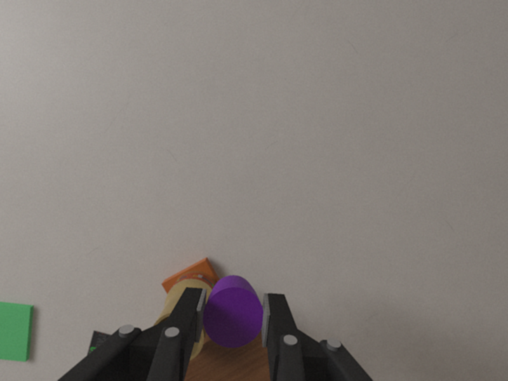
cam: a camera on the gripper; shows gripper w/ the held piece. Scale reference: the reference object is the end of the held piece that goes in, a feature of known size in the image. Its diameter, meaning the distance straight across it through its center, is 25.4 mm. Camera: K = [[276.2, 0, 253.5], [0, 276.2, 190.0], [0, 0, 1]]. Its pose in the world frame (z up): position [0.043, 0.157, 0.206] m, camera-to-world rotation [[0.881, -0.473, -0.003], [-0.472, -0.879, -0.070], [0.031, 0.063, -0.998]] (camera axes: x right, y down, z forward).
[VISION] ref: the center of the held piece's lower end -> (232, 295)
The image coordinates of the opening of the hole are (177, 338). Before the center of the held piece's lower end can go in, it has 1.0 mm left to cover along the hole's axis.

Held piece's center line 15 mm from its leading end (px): (233, 308)

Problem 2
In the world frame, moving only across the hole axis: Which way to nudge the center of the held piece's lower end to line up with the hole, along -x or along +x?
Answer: -x
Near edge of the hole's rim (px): (183, 315)

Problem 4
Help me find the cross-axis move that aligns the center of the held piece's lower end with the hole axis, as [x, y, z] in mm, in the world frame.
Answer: [-37.3, -6.5, 0.0]

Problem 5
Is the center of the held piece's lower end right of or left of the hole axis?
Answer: Right

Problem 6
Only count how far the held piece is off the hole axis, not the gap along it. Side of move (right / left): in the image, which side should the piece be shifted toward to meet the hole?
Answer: Left

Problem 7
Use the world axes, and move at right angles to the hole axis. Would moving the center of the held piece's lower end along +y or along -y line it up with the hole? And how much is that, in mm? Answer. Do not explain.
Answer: 6.5 mm -y

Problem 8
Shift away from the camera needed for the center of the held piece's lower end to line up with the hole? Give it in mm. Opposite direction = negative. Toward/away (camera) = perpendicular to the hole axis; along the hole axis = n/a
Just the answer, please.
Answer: 30.6

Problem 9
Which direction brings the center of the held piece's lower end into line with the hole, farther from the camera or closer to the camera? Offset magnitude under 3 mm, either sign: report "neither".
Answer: Farther

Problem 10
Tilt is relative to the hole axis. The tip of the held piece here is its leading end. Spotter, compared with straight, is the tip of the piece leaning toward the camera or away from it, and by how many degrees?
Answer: Away from the camera, 4°

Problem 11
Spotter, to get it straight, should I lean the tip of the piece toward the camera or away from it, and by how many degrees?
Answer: Toward the camera, 4°
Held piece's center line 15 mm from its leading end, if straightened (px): (231, 309)

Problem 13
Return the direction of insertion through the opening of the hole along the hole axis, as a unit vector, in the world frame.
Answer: [0.00, 0.00, -1.00]
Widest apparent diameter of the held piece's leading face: 42 px
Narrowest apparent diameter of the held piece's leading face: 40 px
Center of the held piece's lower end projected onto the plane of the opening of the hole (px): (232, 294)

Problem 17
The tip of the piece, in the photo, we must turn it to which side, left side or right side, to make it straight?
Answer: right

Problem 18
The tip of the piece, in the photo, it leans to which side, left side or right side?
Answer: left
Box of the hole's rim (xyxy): [152, 314, 201, 360]
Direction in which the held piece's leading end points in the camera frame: [-0.09, -0.02, 1.00]
